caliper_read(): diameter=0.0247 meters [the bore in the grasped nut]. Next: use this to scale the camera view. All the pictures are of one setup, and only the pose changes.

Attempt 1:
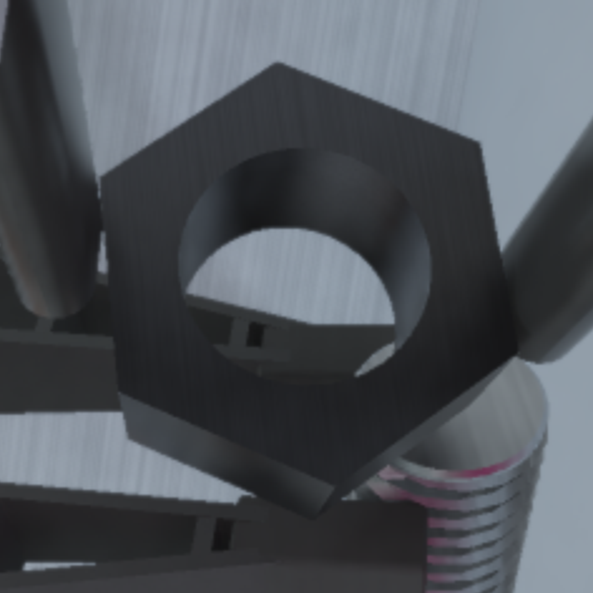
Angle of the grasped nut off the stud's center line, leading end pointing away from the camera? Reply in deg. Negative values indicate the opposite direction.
+26

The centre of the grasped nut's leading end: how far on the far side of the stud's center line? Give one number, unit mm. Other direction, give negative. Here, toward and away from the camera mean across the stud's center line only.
0
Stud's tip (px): [448, 398]
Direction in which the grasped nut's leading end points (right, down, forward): [-0.01, 0.26, 0.97]
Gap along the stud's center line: 10 mm

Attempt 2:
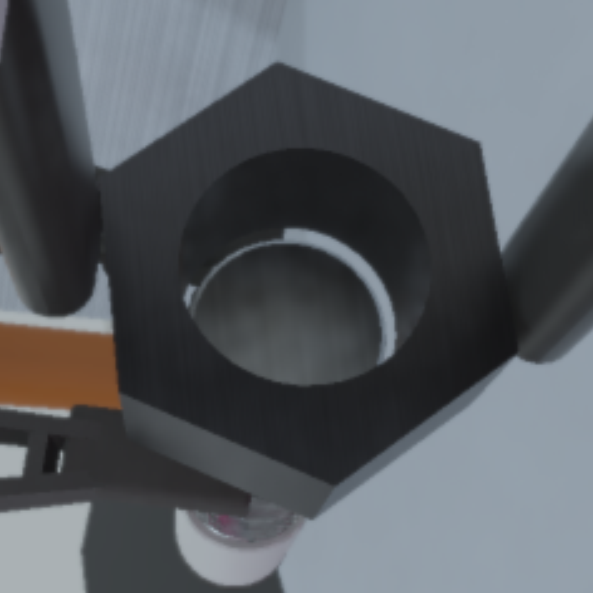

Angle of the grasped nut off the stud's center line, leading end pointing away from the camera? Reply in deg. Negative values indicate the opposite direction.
0
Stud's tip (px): [287, 331]
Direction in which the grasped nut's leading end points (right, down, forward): [-0.01, 0.26, 0.97]
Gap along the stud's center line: 1 mm
